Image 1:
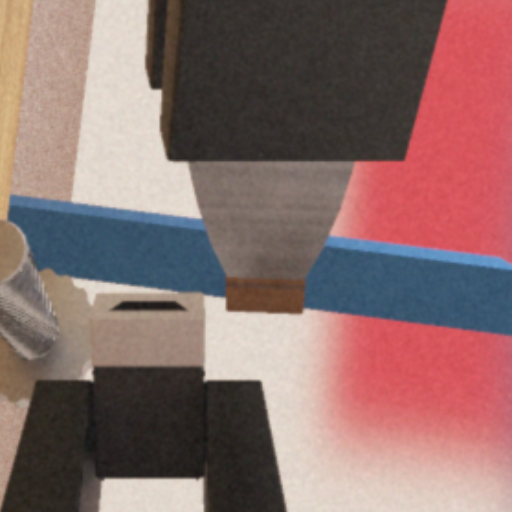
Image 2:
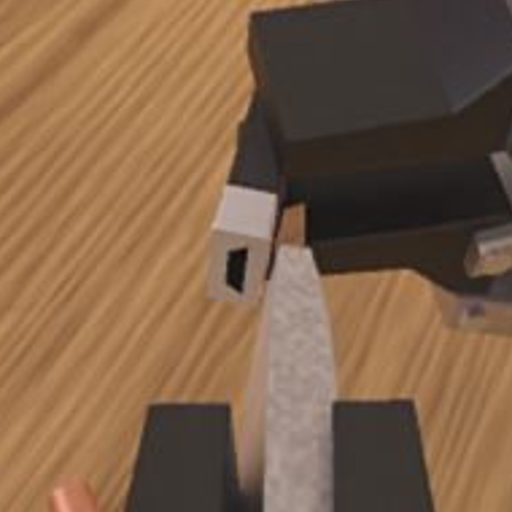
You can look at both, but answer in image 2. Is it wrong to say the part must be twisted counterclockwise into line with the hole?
No

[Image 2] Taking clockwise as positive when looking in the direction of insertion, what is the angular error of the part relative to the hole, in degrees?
5°

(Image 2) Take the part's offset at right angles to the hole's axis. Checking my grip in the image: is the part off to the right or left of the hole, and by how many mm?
Right, 4.6 mm

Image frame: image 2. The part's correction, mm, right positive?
-4.6 mm

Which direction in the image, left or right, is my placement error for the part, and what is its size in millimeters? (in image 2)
Right, 4.6 mm

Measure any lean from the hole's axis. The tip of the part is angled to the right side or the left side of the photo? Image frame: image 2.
It is angled to the left side.

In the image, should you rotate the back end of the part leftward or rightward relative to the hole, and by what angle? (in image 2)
Leftward, 10°

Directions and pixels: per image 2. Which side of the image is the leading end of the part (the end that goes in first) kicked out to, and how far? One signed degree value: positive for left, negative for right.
10°

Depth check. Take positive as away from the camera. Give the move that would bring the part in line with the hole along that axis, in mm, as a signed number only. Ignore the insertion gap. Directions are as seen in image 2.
+14.2

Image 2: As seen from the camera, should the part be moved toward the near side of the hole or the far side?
far
